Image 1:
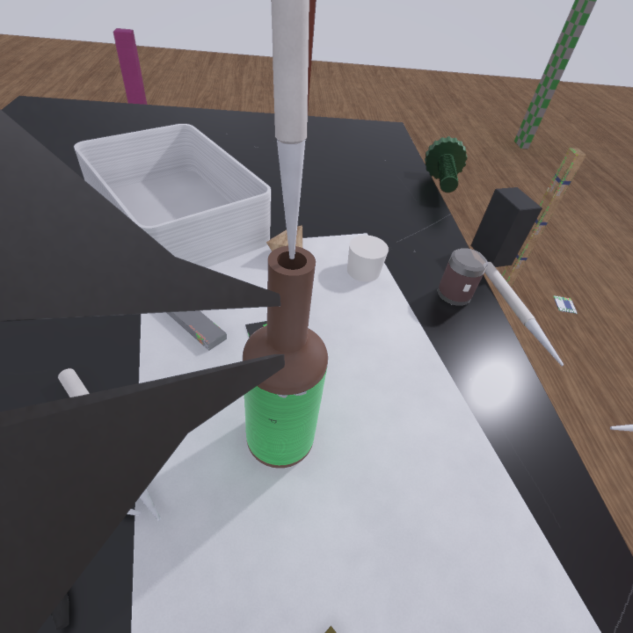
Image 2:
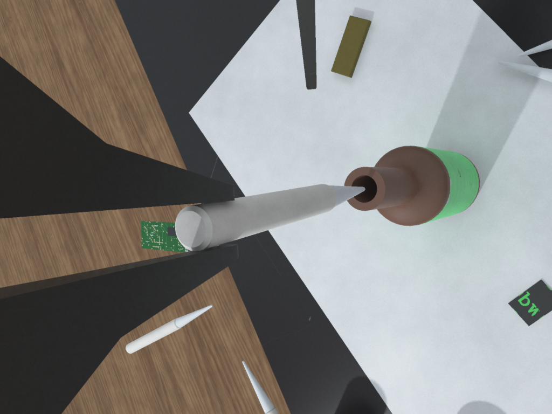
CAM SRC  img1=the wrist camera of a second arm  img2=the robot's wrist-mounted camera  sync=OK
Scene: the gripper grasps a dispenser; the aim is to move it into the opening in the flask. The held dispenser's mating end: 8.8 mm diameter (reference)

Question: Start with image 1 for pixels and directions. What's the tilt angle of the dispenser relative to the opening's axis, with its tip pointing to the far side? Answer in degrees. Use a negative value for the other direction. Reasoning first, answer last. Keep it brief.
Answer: Tip at x=292, y=257
50 mm back along its center line: x=290, y=116
If it were straight, that would be at x=301, y=121
The difference has a component of 5.0 px to the far side
At about 1.29 px/mm, that's 5.0 / 1.29 = 3.9 mm
Its rear end leans asin(3.9 / 50) = 4° that way, so its tip points to the near side
Final answer: -4
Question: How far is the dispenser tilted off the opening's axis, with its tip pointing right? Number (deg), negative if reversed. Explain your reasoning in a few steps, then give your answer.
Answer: Tip at x=292, y=257
50 mm back along its center line: x=290, y=116
If it were straight, that would be at x=301, y=121
The difference has a component of 10.5 px left
At about 3.39 px/mm, that's 10.5 / 3.39 = 3.1 mm
Its rear end leans asin(3.1 / 50) = 4° that way, so its tip points right
Final answer: 4
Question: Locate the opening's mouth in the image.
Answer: x=291, y=260
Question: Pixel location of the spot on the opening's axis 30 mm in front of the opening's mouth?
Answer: x=296, y=187
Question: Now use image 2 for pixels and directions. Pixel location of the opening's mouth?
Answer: x=364, y=188
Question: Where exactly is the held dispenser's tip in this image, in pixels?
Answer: x=363, y=189
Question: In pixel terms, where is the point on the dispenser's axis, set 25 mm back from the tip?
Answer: x=342, y=193
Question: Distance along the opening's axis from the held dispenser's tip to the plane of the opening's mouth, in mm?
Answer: 1.1 mm
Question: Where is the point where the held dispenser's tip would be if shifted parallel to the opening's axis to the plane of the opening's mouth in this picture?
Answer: x=364, y=188
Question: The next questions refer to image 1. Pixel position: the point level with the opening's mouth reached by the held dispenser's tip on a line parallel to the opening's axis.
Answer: x=291, y=260
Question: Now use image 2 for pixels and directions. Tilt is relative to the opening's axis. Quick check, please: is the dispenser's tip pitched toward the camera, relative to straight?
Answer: No
